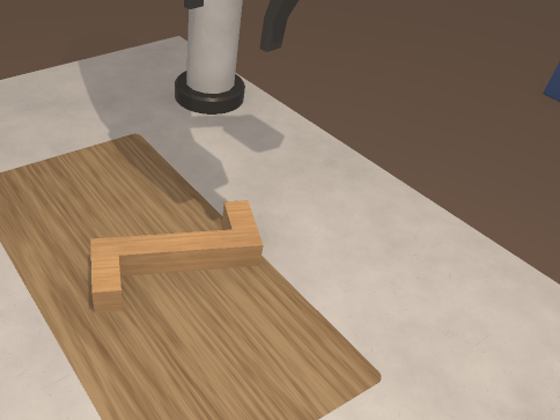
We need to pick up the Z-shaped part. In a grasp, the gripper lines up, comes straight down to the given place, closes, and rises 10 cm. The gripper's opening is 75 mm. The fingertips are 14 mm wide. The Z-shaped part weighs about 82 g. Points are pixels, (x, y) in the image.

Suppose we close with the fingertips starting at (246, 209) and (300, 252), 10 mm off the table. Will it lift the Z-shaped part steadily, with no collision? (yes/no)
no
